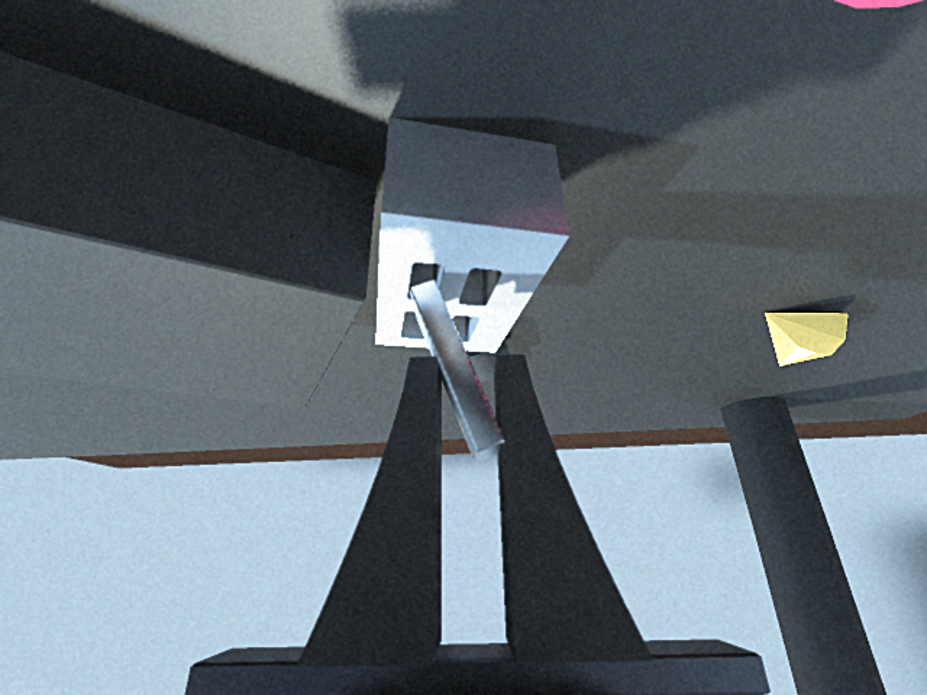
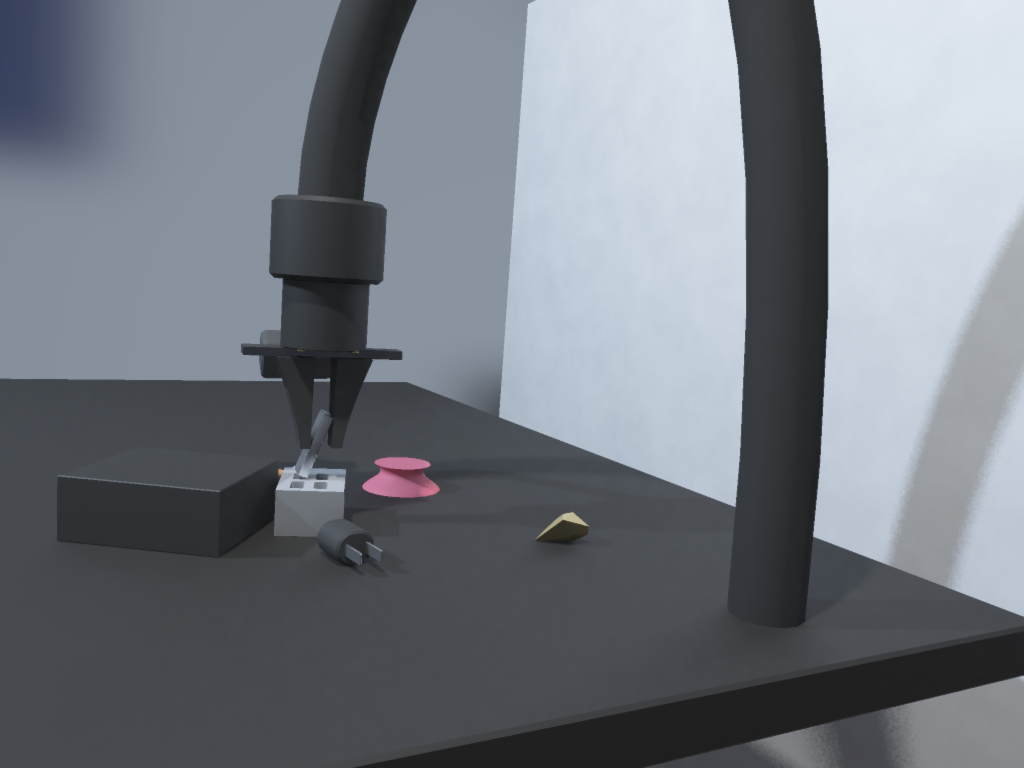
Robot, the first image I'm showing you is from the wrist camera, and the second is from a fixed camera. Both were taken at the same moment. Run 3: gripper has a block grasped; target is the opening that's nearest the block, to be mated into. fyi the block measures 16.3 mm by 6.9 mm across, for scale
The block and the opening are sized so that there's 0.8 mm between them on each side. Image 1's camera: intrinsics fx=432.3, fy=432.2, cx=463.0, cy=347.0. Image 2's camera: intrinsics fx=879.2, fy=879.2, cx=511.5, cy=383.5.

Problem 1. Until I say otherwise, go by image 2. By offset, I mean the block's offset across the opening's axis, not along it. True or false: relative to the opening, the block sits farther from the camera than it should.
False
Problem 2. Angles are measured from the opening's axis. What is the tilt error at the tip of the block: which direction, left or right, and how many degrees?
Left, 20.9°
